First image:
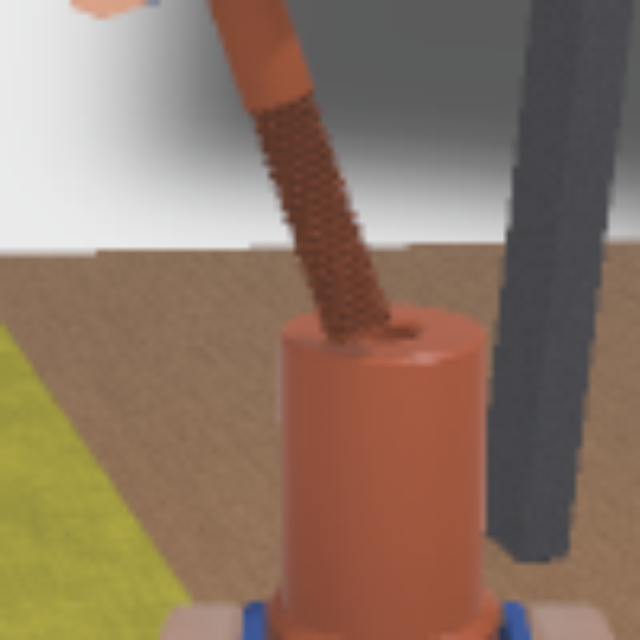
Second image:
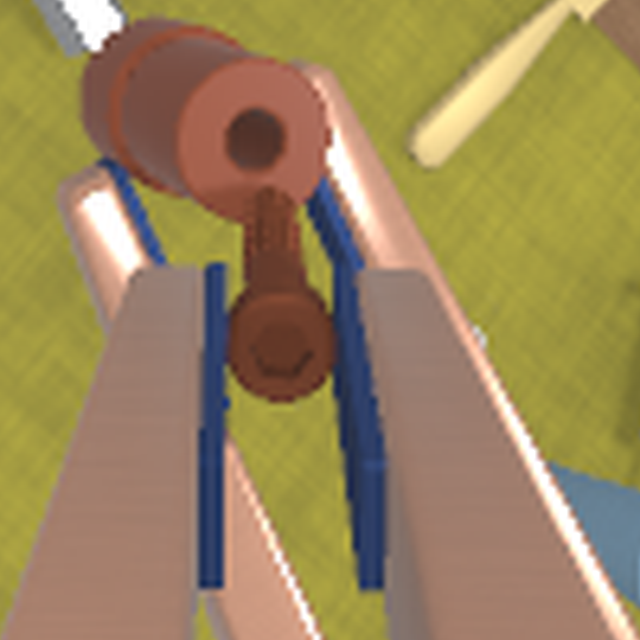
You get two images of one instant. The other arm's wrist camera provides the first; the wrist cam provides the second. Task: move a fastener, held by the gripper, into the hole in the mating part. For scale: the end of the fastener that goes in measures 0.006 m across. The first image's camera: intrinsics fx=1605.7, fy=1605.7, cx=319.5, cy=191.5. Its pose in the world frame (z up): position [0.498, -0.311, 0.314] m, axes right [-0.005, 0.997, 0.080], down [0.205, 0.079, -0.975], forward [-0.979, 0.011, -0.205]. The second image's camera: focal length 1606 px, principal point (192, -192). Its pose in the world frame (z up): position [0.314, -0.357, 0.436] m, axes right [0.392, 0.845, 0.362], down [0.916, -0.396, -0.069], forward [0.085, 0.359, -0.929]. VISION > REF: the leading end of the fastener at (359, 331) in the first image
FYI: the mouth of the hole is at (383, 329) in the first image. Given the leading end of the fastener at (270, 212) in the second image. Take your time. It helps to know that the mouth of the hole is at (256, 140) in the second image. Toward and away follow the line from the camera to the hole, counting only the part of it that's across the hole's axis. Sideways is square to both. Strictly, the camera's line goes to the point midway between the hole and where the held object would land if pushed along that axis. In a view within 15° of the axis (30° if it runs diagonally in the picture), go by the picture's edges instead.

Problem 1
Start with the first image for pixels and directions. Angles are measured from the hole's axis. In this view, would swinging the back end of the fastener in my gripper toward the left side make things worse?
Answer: Yes

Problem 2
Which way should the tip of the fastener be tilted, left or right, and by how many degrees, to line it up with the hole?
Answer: Left, 19 degrees

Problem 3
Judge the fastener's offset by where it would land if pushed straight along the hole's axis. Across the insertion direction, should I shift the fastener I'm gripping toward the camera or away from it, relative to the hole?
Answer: I should shift it away from the camera.

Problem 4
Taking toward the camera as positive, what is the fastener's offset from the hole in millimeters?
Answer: 7 mm
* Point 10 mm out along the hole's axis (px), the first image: (383, 215)
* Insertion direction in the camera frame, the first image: [0.00, 0.98, 0.18]
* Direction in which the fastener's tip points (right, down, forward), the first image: [0.32, 0.94, 0.14]
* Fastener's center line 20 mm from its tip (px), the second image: (275, 274)
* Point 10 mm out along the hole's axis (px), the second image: (287, 154)
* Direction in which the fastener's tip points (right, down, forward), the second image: [0.02, -0.04, 1.00]
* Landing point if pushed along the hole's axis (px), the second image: (264, 209)
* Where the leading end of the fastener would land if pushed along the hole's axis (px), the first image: (359, 352)
